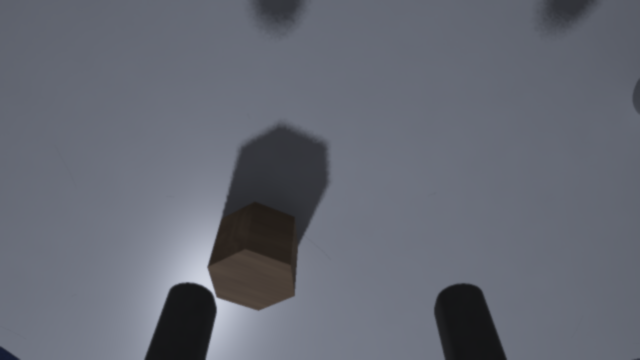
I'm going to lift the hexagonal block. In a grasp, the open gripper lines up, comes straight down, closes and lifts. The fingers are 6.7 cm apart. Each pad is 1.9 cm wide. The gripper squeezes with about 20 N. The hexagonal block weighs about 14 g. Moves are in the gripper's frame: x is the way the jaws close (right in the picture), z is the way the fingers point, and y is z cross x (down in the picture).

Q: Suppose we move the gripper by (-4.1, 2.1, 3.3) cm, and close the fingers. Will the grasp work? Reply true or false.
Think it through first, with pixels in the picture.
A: Open fingertips: (139, 265) and (306, 265)
Their height above the table: 1.9 cm
Way in: clear.
The fingers overlap it by 0.8 cm from their tips.
Width at the pads: 3.1 cm
Once gripped, the pads press on it head-on.
Weight: about 14 g
Center of mass: (256, 256), 0.1 cm horizontally from the middle of where it's gripped
The pads can hold that.
Answer: true
